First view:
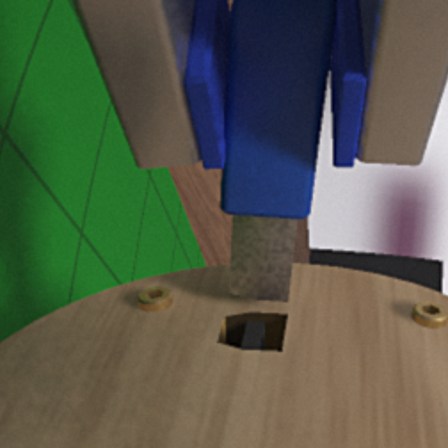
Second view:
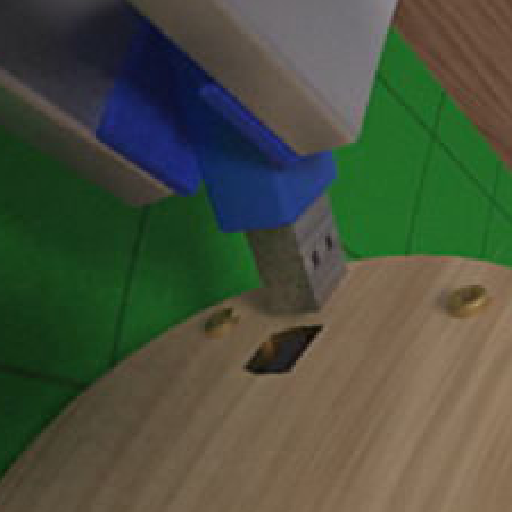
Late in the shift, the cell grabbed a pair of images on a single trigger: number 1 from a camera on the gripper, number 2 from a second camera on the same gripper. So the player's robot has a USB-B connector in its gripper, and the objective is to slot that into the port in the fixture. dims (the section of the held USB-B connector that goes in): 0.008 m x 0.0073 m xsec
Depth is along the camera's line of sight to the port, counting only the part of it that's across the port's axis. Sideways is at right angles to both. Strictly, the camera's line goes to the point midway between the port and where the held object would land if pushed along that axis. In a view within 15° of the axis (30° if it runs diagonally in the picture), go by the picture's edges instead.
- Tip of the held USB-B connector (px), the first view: [259, 285]
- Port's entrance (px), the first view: [253, 330]
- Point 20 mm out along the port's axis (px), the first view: [250, 172]
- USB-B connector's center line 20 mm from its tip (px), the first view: [271, 136]
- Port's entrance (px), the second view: [280, 349]
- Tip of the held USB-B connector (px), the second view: [308, 294]
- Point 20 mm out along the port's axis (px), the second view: [214, 192]
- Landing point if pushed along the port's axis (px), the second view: [313, 308]
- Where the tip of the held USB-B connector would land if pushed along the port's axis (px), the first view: [259, 297]
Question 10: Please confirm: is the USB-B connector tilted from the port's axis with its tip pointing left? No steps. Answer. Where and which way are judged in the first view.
Yes
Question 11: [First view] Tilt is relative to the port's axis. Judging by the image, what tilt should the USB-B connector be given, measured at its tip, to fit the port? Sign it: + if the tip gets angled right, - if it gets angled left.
4°
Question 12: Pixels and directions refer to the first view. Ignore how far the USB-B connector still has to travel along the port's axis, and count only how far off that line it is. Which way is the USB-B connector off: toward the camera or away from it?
Away from the camera, 7.8 mm.
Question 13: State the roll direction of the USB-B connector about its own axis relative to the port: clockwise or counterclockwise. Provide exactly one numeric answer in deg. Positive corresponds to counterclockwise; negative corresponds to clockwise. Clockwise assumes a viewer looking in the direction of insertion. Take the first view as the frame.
4
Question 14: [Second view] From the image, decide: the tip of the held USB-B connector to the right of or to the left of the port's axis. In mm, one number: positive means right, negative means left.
5.3
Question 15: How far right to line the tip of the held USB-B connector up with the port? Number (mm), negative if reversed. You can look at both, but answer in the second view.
-5.3
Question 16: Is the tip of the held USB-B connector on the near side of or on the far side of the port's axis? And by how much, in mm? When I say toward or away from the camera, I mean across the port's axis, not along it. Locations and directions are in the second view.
5.8 mm to the far side
